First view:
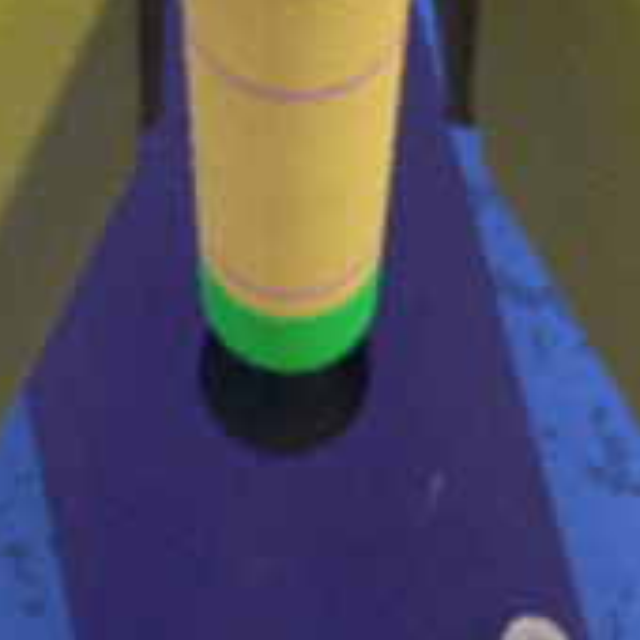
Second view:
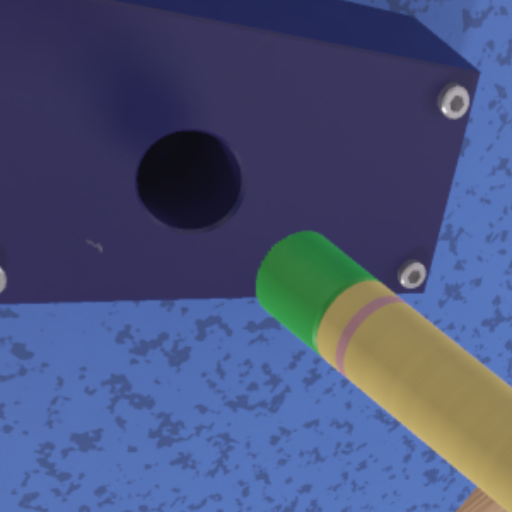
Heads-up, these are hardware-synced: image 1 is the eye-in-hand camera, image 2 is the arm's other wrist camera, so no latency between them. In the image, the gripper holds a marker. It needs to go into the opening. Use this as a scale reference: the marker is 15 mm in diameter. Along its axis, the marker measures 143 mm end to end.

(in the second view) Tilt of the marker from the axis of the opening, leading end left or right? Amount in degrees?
Left, 7°

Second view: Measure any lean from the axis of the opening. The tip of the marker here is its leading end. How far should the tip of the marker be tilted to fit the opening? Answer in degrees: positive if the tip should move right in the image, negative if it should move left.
+7°

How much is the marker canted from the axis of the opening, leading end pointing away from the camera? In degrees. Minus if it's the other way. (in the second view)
-10

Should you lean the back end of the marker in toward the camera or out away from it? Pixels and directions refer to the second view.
toward

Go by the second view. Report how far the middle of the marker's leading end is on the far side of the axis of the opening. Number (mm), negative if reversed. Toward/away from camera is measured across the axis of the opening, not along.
3

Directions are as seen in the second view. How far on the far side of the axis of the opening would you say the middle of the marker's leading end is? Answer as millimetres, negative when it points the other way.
3
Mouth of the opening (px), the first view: [284, 364]
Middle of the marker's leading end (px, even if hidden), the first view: [289, 290]
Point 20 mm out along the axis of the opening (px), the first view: [289, 342]
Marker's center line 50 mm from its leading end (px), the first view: [294, 36]
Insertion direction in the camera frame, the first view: [0.00, 0.34, 0.94]
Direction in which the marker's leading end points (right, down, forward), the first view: [0.02, 0.54, 0.84]
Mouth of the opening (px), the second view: [192, 183]
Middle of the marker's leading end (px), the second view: [291, 270]
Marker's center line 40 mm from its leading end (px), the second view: [475, 420]
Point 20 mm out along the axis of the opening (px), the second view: [253, 250]
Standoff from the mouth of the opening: 25 mm
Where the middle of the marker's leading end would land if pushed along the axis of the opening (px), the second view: [216, 189]
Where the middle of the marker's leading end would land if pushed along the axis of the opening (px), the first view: [282, 322]

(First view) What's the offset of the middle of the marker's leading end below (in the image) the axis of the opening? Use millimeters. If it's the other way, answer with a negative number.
-4

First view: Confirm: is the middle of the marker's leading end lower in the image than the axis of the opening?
No

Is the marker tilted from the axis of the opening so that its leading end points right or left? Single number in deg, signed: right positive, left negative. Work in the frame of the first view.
1
